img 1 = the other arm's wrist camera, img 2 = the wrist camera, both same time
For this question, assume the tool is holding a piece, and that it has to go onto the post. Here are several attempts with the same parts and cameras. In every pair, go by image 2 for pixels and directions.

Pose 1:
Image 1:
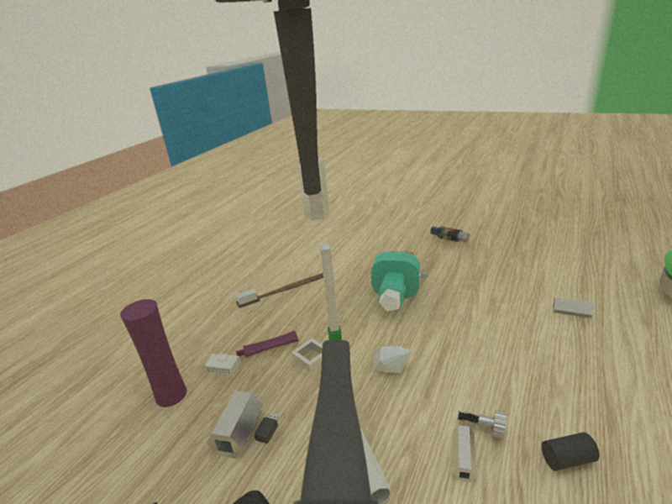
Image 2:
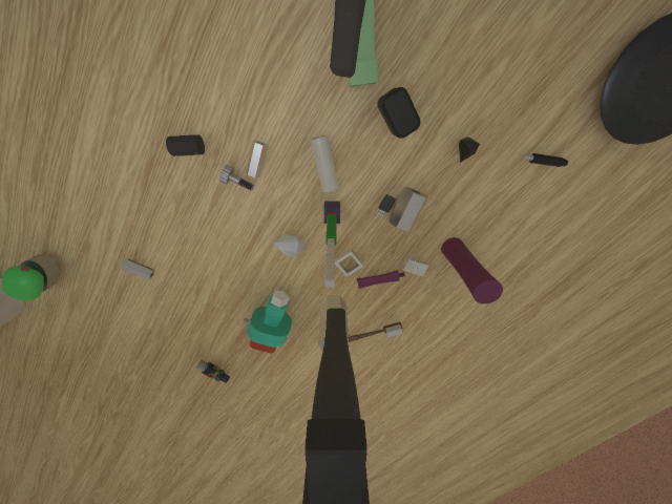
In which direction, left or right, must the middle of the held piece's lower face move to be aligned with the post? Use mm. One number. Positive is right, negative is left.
-3
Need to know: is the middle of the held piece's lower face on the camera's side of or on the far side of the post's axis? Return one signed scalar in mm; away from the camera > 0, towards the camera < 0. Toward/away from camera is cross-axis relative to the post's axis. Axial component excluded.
0
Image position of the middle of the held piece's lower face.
(333, 303)
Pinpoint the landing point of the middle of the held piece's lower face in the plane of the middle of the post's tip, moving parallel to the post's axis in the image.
(334, 284)
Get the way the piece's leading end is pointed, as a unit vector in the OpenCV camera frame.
[0.00, -0.46, 0.89]

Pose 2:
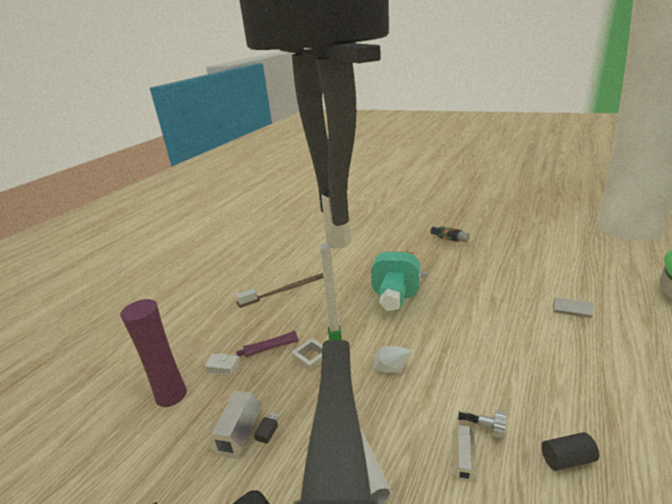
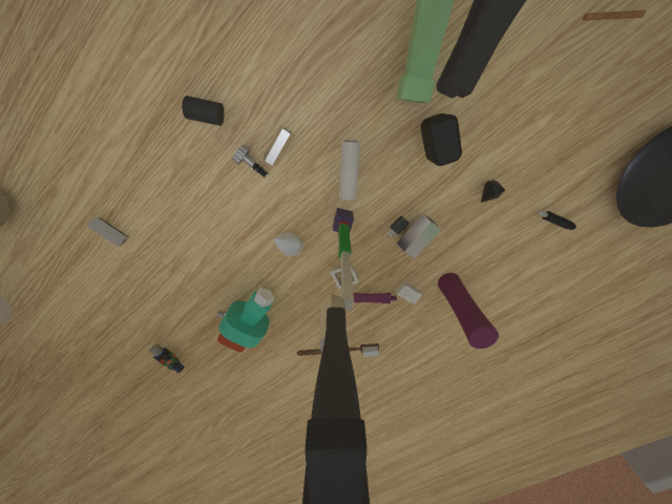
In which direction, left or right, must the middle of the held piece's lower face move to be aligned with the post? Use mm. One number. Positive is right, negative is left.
+9
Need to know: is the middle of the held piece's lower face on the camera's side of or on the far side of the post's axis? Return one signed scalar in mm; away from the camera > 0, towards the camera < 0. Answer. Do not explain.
-2
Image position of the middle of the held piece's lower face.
(333, 304)
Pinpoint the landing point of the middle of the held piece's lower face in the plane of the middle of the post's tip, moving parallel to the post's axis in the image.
(333, 303)
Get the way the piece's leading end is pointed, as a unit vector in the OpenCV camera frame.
[0.00, -0.46, 0.89]
